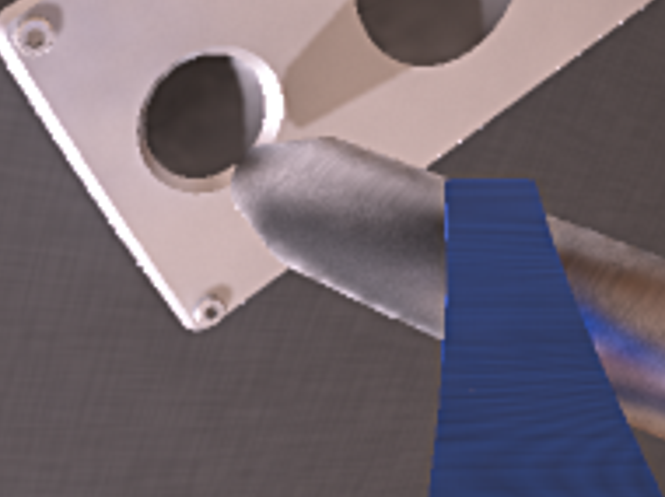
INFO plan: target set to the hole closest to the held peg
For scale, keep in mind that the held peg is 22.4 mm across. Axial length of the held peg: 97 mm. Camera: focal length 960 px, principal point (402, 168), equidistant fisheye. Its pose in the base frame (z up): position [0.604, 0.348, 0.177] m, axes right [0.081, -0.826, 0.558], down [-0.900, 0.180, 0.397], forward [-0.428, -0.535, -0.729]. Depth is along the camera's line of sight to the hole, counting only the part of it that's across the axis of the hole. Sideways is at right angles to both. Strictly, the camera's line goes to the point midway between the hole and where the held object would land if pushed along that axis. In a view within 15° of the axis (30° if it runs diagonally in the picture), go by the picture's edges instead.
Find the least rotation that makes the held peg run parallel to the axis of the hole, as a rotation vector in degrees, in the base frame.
[-19, -1, 0]

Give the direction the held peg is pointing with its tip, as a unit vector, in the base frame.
[-0.02, 0.33, -0.95]

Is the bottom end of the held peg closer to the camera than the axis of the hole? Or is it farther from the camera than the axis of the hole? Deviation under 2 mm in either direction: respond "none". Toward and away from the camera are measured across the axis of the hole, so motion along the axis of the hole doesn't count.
farther

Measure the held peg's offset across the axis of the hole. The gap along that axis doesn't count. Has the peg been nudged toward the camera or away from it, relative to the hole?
Away from it

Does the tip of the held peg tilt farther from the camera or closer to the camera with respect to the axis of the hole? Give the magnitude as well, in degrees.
closer, 12 degrees

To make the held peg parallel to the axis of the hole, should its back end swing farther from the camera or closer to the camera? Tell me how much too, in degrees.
closer, 12 degrees

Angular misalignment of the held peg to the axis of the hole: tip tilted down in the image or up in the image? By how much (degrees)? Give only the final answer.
down, 15 degrees

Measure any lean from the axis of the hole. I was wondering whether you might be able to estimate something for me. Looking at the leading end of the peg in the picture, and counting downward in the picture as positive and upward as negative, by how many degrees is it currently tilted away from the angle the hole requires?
+15°

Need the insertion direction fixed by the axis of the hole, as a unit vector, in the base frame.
[0.00, 0.00, -1.00]
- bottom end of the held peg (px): (255, 177)
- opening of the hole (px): (211, 121)
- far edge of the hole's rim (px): (251, 158)
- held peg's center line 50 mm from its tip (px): (507, 283)
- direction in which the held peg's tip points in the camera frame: [-0.80, -0.30, 0.52]
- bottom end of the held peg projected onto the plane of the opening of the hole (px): (234, 157)
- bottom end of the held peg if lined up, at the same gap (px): (232, 140)
